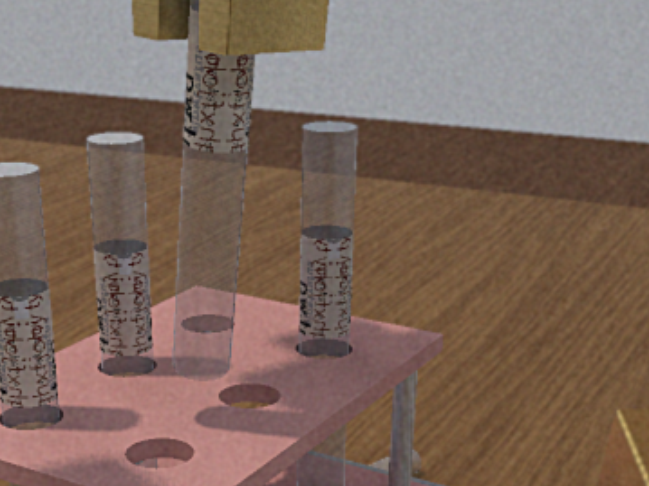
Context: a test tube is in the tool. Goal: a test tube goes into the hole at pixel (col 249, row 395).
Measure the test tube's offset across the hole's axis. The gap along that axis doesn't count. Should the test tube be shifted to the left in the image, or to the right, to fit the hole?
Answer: It should be shifted to the right.

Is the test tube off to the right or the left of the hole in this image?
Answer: The left

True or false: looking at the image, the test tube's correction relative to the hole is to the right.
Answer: True

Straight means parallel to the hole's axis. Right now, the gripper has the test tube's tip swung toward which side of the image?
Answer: Left

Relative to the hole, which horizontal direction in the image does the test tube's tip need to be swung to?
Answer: Right

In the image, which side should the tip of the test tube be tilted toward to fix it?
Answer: Right

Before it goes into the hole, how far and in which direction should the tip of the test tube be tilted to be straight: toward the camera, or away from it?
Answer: 5.3° toward the camera

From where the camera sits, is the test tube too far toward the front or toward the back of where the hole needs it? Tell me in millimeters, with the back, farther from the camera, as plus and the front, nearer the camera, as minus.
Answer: -9.0 mm
